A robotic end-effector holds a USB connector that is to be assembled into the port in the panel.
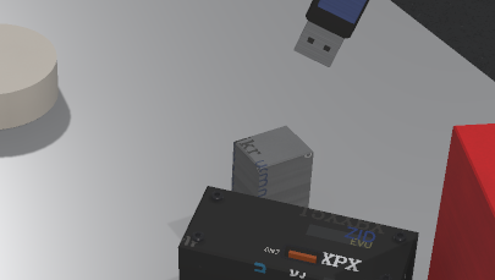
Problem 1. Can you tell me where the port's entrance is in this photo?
(302,254)

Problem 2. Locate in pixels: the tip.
(312,55)

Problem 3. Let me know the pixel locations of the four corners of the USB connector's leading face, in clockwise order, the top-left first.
(296,43), (332,61), (329,68), (293,50)

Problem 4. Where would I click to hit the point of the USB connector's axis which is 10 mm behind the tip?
(326,29)

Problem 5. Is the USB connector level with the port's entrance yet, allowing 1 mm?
No

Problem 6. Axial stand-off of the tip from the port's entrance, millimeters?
84.4 mm

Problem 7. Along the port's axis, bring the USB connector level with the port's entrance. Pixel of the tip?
(301,252)

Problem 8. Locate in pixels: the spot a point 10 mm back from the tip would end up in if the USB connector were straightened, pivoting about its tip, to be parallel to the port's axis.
(314,28)

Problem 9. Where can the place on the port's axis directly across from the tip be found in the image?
(313,57)

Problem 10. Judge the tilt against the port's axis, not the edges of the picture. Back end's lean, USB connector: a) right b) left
a

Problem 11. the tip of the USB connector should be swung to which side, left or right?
right

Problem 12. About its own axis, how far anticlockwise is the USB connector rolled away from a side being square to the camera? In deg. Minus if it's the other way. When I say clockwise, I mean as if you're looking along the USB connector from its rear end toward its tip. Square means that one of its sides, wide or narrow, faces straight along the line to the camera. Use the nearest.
1

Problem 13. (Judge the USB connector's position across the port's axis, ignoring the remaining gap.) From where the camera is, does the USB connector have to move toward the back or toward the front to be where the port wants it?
front

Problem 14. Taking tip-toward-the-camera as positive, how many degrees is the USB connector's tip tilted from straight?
5 degrees

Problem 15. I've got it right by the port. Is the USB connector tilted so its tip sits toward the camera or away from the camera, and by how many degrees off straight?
Tip toward the camera, 5°

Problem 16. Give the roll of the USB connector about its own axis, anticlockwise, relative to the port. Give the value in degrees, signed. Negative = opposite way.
1

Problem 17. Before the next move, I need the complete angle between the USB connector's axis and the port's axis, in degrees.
21
